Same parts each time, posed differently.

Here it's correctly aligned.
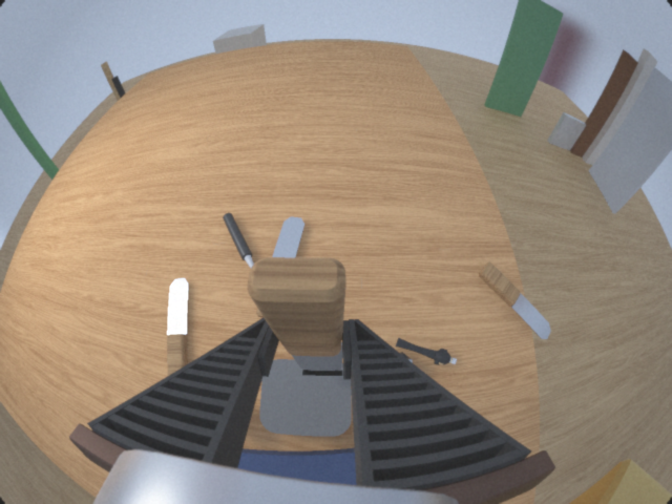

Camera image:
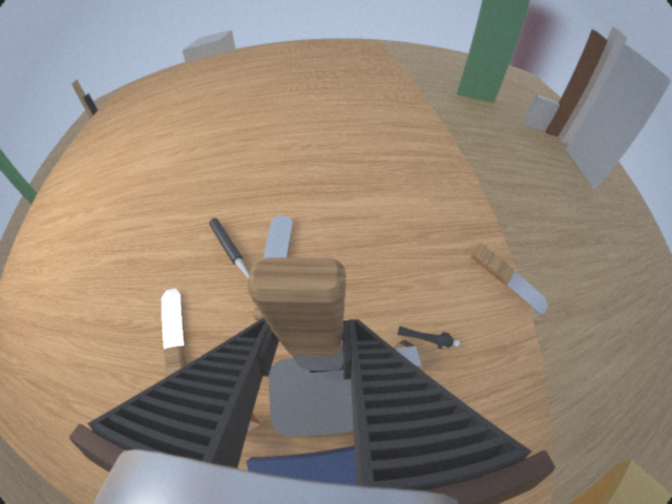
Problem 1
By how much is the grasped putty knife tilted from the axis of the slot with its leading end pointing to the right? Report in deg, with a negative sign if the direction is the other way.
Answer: 0
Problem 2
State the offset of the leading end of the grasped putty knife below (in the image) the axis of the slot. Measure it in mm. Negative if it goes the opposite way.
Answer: 2
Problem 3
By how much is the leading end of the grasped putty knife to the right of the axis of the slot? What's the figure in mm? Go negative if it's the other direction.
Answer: -5
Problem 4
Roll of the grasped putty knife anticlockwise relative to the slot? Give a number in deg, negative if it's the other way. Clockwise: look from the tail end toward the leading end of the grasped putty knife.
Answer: -6
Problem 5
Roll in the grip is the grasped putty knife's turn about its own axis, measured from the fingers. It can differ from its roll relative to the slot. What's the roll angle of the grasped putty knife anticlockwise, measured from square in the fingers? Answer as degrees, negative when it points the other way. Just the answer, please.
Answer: 0
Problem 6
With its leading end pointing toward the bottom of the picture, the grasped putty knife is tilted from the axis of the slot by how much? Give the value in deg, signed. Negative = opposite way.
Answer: 0
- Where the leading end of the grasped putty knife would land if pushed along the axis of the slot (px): x=322, y=371
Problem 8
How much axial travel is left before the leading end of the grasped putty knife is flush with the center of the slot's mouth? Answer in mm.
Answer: Hard to tell when looking along the axis: roughly 0 to 13 mm. A side view would settle it.

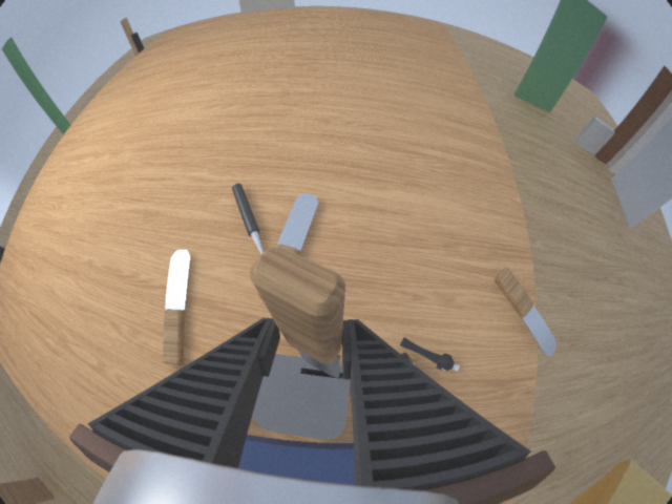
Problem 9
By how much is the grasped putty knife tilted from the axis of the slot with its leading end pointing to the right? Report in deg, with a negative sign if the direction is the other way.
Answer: 1
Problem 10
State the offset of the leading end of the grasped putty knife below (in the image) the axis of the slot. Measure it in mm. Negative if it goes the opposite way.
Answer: -2
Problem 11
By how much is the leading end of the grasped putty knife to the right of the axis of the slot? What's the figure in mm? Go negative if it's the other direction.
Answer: 0
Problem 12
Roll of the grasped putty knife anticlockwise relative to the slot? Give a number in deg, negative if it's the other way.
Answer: -22
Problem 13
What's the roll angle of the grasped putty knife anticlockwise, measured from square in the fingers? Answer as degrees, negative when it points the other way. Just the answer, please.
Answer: -28
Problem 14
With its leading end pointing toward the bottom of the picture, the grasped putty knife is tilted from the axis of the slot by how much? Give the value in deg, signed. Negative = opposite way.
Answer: 7
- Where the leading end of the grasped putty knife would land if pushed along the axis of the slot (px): x=321, y=370
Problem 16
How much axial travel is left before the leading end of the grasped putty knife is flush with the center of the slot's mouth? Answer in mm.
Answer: Hard to tell when looking along the axis: roughly 0 to 10 mm. A side view would settle it.

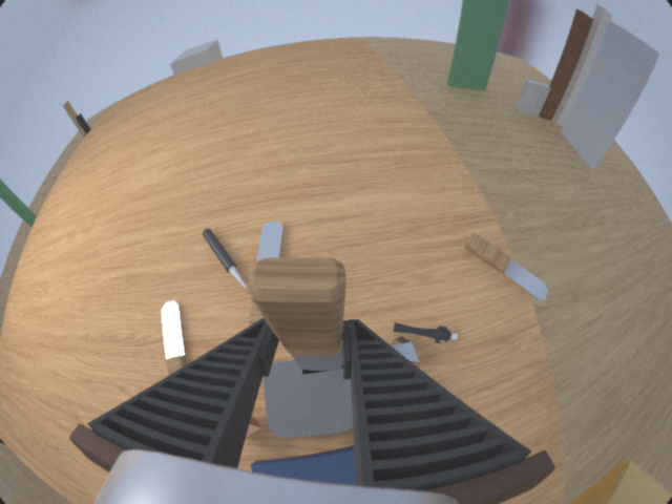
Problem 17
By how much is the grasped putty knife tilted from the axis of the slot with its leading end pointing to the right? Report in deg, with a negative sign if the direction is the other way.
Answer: -4
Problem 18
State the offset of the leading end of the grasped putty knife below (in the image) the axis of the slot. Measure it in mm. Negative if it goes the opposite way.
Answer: 2
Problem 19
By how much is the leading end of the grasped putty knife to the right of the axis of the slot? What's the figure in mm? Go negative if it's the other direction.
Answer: 0
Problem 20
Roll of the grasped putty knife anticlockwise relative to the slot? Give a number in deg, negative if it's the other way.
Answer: -9
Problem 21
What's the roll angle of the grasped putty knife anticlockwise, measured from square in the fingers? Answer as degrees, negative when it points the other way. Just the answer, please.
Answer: 0
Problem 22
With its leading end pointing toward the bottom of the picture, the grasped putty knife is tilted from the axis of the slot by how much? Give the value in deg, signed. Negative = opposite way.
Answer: 0
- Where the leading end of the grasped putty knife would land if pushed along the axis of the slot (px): x=322, y=371
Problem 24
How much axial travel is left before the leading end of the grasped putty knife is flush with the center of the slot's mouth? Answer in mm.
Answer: Hard to tell when looking along the axis: roughly 0 to 14 mm. A side view would settle it.
